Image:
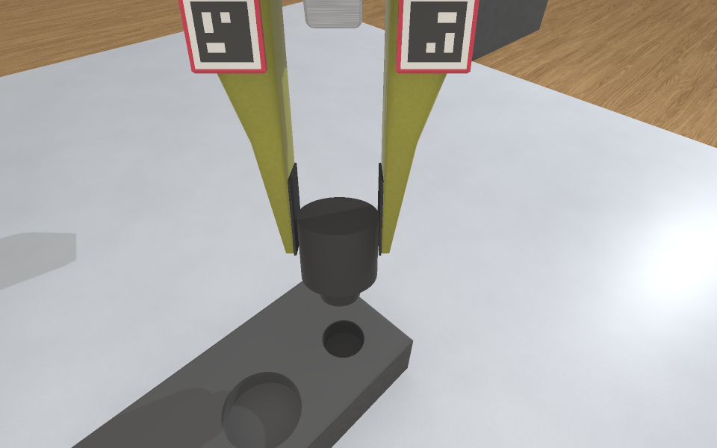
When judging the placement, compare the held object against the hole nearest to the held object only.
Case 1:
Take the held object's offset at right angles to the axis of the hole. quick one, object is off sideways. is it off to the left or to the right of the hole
to the left
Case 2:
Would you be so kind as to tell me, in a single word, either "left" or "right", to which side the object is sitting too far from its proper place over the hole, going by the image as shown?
left
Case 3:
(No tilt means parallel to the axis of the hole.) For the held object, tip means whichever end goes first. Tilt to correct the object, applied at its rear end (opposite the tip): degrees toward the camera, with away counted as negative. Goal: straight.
14.8°
